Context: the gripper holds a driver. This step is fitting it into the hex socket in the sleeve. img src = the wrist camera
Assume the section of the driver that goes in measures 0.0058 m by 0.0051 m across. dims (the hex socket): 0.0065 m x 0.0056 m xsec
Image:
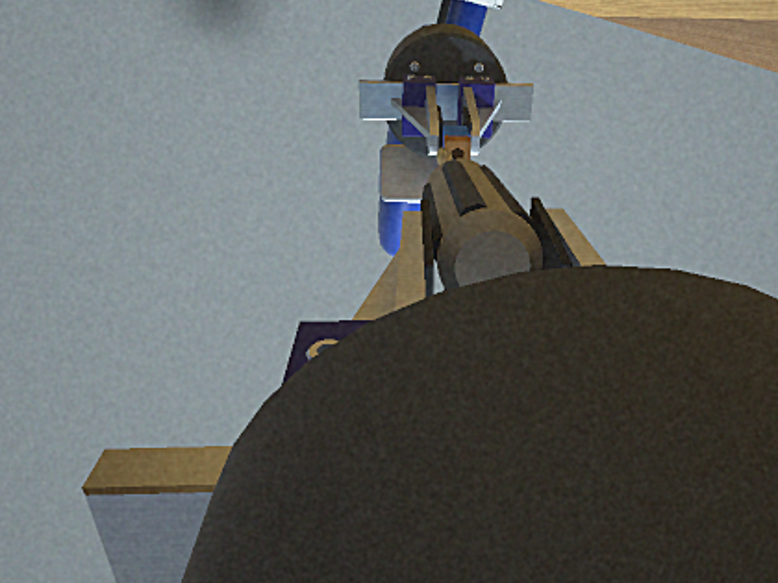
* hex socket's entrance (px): (457, 155)
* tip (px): (442, 154)
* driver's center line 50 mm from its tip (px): (452, 175)
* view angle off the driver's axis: 9°
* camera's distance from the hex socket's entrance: 25.2 cm
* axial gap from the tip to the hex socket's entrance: 1.2 mm
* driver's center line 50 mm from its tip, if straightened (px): (449, 201)
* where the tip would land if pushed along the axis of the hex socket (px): (442, 153)
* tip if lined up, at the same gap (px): (457, 156)
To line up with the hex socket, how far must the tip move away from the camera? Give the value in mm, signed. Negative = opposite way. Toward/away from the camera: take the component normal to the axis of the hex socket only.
+2.0
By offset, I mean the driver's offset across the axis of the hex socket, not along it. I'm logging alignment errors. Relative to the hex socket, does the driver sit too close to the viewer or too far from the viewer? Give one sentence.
It sits too close to the viewer.
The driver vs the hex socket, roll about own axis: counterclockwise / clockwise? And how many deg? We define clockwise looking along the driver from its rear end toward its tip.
Hard to tell from this view: probably between 7° clockwise and 26° counterclockwise. I'd look again from closer, or from another side.
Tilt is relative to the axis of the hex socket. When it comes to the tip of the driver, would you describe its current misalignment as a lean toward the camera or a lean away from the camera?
Away
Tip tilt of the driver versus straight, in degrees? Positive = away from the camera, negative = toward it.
+10°
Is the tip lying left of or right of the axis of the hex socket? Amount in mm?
left, 5.9 mm
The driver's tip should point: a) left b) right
b
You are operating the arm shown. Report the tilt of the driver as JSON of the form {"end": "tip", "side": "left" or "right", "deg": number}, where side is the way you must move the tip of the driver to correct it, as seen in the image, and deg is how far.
{"end": "tip", "side": "right", "deg": 3}
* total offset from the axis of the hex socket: 6.3 mm
